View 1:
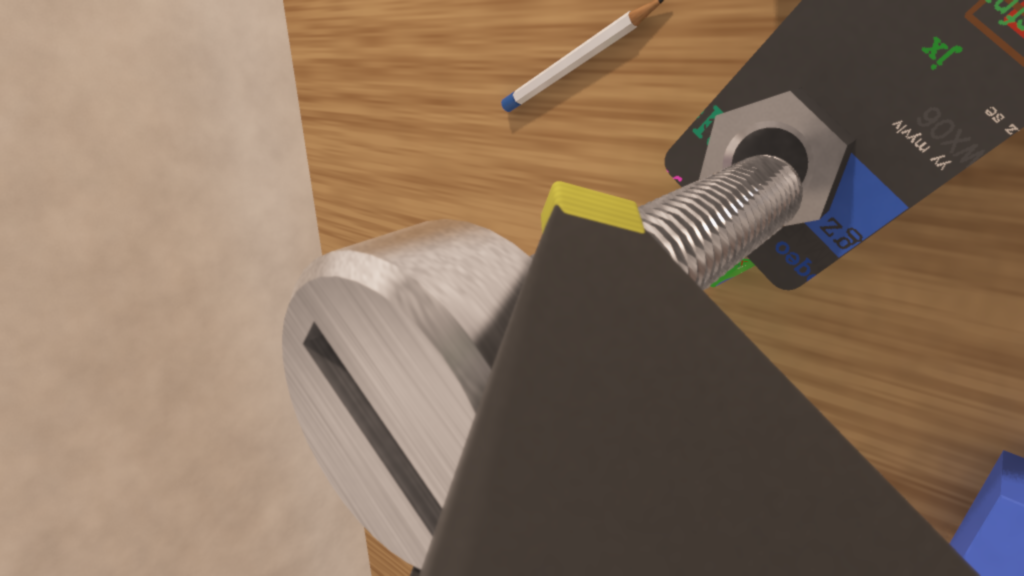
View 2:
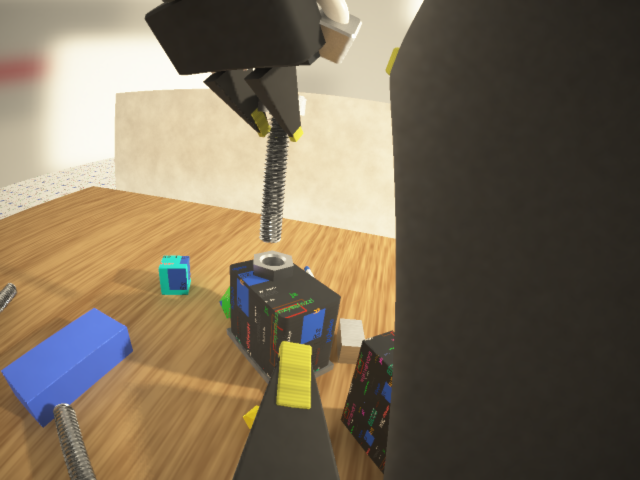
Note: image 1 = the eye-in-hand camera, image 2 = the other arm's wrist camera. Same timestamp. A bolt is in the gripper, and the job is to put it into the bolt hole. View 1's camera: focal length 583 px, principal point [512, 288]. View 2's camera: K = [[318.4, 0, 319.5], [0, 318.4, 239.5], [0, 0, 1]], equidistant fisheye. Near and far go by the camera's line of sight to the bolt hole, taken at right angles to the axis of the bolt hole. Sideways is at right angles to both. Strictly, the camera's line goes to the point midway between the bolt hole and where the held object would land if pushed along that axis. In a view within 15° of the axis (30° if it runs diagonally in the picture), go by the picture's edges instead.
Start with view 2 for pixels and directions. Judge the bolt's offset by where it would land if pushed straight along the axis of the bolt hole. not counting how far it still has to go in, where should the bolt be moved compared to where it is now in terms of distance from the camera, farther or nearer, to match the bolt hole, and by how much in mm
farther, 5.6 mm

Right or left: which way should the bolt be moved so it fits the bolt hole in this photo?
right

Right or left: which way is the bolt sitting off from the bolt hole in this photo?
left

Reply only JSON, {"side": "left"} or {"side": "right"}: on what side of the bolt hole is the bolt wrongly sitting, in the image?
{"side": "left"}
